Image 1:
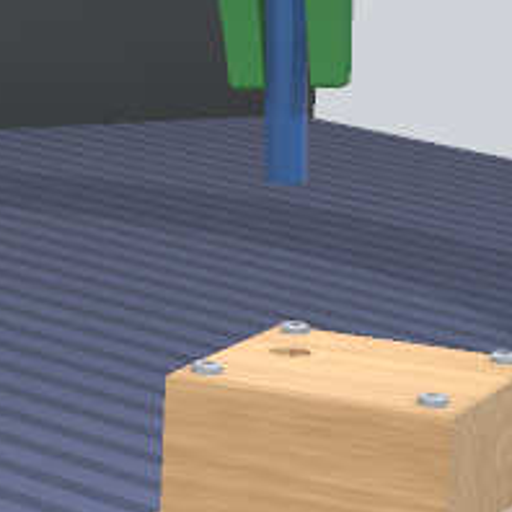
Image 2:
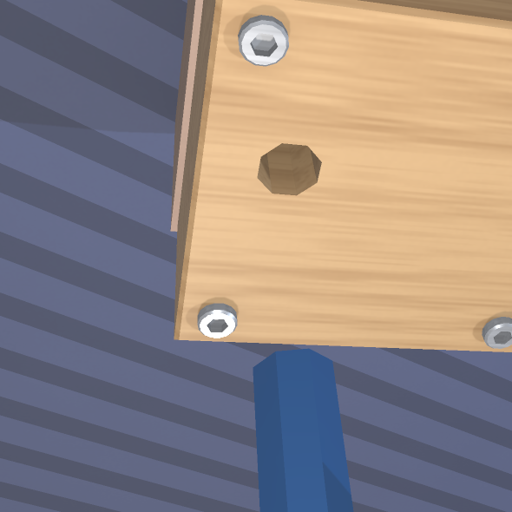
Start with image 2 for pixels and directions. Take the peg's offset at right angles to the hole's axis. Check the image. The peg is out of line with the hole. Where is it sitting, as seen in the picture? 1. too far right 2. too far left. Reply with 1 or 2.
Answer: 2
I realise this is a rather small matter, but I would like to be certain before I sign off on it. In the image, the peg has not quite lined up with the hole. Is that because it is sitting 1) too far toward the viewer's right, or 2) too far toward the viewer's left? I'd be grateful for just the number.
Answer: 2
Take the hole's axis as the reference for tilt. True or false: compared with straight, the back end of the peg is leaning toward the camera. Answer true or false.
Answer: false
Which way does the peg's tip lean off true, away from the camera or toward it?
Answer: Toward
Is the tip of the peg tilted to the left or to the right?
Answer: The tip is tilted to the right.
